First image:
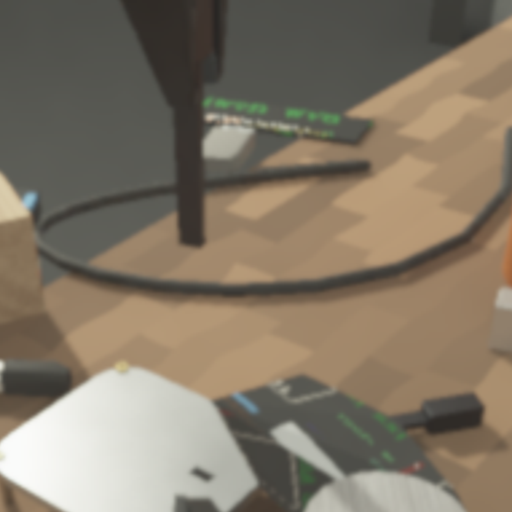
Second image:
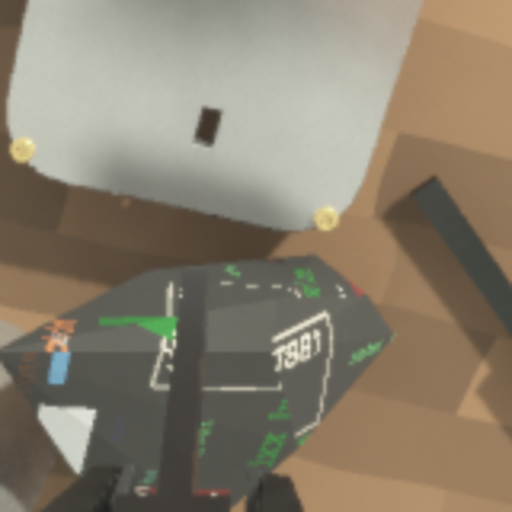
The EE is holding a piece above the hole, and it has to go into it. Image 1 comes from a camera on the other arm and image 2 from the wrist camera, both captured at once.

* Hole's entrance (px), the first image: x=202, y=474
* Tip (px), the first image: x=192, y=244
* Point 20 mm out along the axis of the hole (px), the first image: x=200, y=429
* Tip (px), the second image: x=195, y=295
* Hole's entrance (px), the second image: x=207, y=128
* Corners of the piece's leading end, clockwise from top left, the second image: x=183, y=270, x=207, y=270, x=207, y=320, x=184, y=320
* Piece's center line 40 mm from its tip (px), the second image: x=180, y=465
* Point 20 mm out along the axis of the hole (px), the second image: x=205, y=155
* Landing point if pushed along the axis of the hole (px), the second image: x=208, y=124
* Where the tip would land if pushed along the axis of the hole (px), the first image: x=200, y=473
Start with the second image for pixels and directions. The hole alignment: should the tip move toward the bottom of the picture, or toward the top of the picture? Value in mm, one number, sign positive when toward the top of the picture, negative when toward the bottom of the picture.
-0.8
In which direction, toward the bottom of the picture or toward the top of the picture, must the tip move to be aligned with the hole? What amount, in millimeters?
Down, 0.8 mm
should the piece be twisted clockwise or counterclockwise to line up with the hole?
clockwise
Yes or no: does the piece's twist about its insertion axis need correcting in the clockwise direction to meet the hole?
Yes
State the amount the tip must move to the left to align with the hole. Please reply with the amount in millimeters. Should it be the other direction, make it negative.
+0.2
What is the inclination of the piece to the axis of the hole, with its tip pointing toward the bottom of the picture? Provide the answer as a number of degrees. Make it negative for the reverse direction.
-1
